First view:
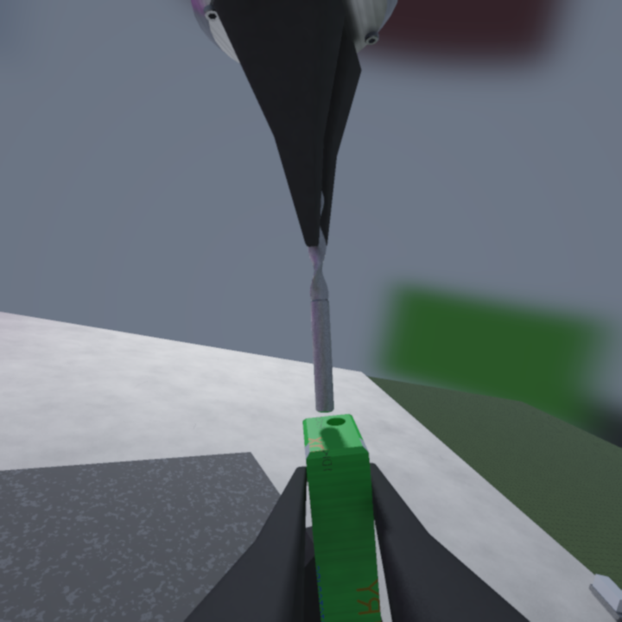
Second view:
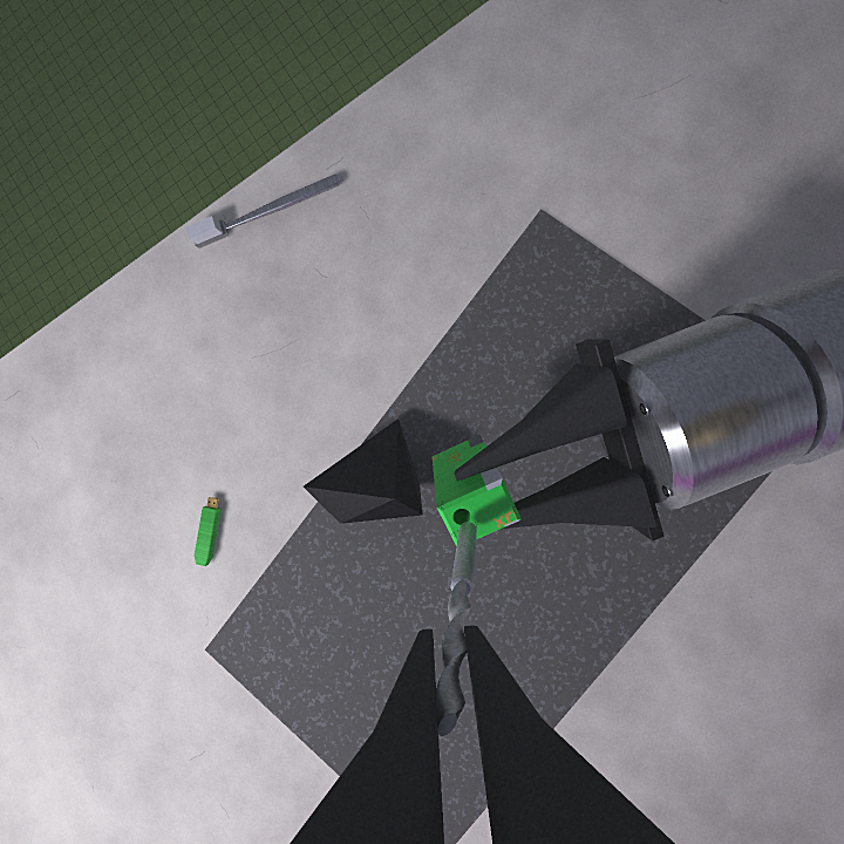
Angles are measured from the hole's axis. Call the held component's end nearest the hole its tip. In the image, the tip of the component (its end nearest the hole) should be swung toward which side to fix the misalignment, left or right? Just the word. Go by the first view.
right
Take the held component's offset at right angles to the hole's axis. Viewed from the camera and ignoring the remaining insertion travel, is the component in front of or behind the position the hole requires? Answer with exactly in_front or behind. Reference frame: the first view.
in_front
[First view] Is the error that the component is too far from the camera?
No
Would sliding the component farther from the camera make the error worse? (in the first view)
No
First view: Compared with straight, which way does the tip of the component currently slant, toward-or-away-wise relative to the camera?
Toward the camera
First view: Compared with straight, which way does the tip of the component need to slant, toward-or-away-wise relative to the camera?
Away from the camera
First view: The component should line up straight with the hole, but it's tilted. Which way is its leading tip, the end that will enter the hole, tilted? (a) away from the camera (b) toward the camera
b
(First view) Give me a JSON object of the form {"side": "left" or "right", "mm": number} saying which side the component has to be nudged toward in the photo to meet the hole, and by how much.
{"side": "right", "mm": 3.5}
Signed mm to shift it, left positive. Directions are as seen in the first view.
-3.5 mm
